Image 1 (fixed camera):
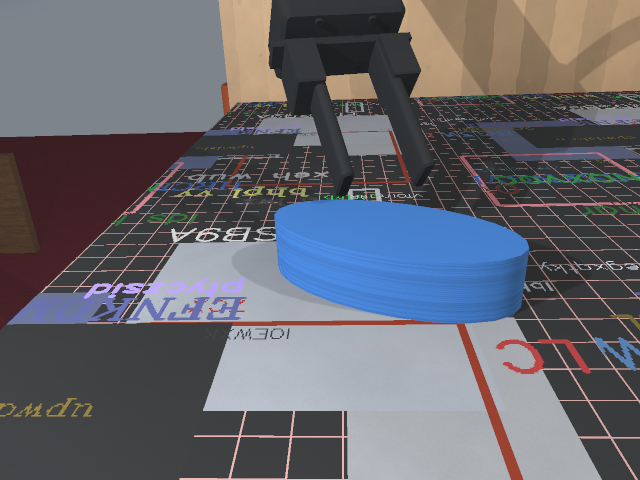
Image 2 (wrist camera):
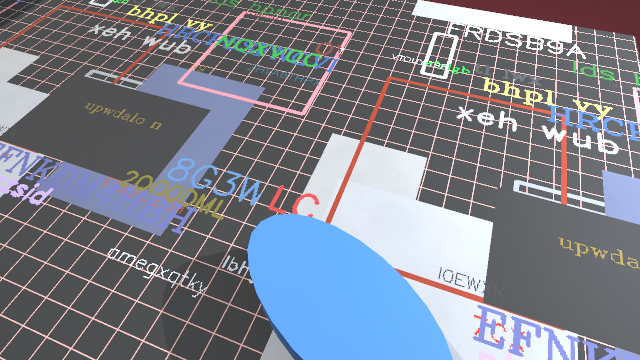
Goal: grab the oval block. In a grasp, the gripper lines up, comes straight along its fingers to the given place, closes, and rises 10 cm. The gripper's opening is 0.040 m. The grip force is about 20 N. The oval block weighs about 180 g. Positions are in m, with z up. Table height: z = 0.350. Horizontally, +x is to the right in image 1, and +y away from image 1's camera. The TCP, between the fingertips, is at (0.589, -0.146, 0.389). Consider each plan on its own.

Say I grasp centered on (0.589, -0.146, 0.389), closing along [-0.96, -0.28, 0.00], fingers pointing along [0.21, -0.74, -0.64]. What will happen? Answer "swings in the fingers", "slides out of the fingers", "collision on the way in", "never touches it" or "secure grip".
never touches it

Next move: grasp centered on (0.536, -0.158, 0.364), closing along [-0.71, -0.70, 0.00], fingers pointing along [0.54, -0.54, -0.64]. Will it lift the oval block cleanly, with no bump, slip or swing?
No
